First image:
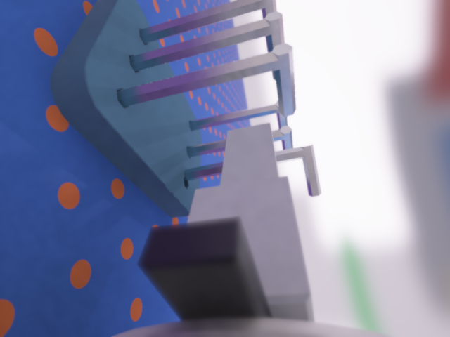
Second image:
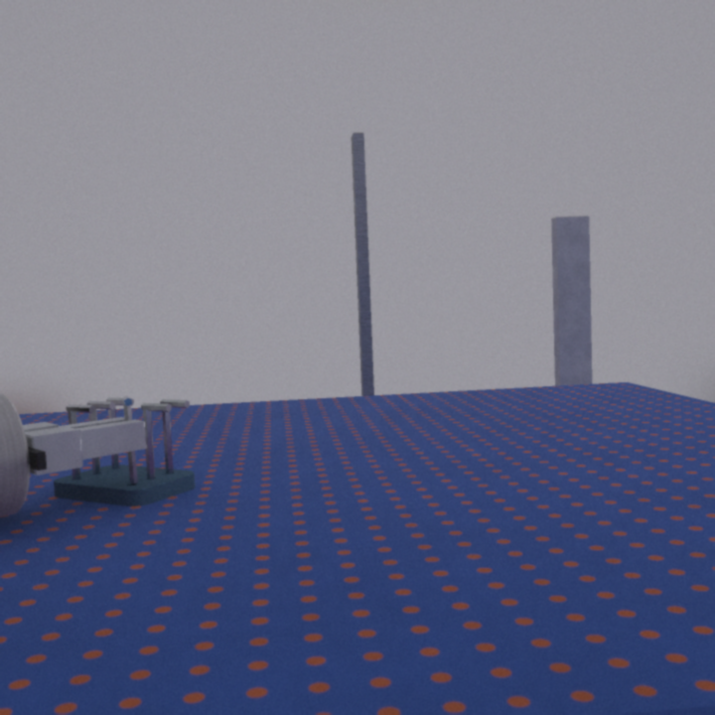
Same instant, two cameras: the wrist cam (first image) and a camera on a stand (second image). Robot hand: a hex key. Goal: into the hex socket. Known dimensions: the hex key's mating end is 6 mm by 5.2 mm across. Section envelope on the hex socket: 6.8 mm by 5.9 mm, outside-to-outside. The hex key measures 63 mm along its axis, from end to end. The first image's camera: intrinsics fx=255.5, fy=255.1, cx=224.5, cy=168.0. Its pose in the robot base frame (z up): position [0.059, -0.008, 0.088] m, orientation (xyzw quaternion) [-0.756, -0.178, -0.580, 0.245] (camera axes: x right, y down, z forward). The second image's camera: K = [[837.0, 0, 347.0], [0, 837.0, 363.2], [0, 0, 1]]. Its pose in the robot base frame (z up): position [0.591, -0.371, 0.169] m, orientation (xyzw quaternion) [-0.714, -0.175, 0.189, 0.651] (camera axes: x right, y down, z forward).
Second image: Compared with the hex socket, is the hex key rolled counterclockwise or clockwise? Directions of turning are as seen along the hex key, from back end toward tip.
Counterclockwise
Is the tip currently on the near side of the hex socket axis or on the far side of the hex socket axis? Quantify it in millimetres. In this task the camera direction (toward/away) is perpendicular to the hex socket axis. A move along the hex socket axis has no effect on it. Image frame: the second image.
3.4 mm to the far side
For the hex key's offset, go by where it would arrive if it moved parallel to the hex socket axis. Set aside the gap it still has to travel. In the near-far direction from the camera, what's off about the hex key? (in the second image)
It's too far from the camera.
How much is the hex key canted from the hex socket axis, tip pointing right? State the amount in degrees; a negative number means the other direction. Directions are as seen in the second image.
+1
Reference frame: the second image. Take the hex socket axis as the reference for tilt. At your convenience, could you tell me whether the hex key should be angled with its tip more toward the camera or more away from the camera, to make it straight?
Away
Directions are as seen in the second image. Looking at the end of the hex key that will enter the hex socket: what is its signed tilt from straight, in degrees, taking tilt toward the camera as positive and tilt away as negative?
2°
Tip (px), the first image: (186, 175)
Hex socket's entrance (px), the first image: (186, 182)
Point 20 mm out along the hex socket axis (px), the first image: (224, 176)
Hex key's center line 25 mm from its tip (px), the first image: (233, 166)
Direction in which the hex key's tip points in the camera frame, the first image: [-0.95, 0.19, 0.23]
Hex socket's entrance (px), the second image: (131, 484)
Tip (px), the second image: (134, 483)
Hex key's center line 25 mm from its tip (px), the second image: (131, 448)
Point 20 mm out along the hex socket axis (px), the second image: (129, 457)
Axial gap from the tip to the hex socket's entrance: 0.2 mm
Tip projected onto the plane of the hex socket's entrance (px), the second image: (134, 483)
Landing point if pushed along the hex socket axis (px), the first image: (186, 175)
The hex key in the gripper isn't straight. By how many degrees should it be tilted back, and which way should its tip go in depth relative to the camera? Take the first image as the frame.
2°, tip toward the camera
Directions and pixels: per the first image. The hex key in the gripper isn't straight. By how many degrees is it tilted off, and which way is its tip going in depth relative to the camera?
2°, tip away from the camera
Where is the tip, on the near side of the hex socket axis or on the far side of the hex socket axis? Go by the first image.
Far side
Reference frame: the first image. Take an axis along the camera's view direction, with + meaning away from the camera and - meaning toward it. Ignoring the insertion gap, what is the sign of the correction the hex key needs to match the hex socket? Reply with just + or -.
-
